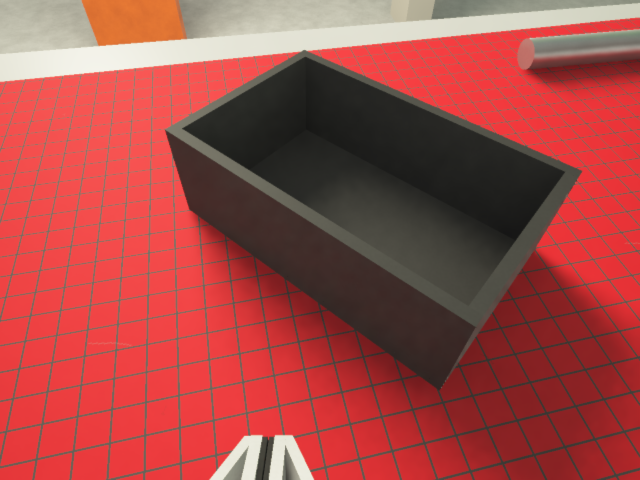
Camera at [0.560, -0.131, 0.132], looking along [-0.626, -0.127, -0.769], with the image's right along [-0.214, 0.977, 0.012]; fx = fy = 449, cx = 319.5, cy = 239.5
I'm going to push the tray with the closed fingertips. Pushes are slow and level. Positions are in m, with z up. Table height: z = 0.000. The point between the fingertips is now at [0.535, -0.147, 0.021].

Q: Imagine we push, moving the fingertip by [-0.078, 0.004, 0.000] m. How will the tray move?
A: It slides along with almost no turn.

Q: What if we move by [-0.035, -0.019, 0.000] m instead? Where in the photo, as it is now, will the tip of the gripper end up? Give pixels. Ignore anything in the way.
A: [239, 308]

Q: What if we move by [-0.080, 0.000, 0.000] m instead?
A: [336, 208]
